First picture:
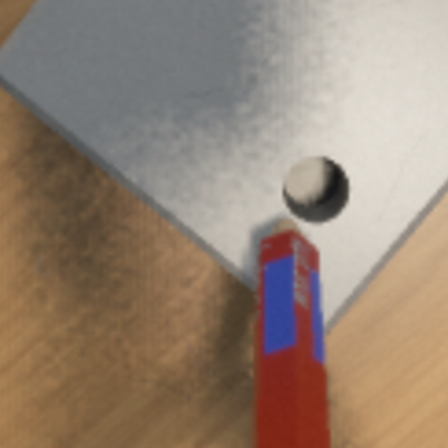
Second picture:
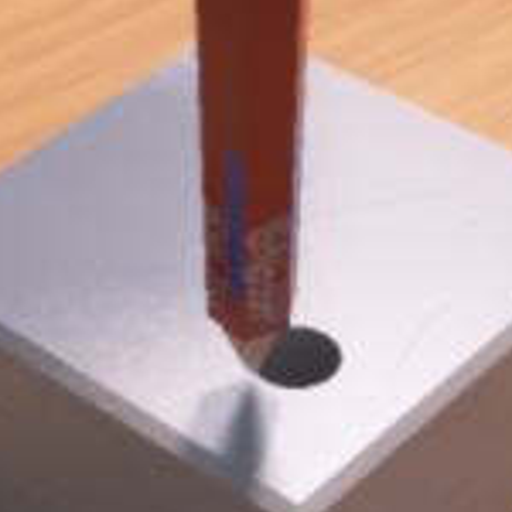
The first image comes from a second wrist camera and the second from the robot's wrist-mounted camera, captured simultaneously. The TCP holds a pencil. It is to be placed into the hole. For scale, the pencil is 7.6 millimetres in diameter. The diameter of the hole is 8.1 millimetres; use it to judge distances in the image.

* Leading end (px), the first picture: (285, 215)
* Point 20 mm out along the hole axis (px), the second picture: (299, 168)
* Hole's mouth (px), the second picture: (295, 356)
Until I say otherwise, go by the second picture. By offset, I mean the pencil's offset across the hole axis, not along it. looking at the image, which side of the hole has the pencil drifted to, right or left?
left
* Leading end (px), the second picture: (251, 370)
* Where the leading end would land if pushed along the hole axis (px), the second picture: (251, 380)
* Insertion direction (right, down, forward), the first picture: [-0.01, -0.24, 0.97]
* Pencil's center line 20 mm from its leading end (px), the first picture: (287, 293)
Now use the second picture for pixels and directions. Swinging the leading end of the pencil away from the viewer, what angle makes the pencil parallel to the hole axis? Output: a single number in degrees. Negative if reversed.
-20
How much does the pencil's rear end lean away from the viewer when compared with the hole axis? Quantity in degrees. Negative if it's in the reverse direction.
-20
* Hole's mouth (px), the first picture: (316, 189)
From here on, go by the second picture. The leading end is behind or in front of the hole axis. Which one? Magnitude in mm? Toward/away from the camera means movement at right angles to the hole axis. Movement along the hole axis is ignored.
3.0 mm in front
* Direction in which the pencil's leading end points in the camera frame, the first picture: [-0.01, -0.56, 0.83]
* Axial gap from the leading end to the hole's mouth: 1.1 mm
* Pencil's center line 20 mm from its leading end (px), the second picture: (252, 246)
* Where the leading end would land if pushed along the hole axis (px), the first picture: (285, 214)
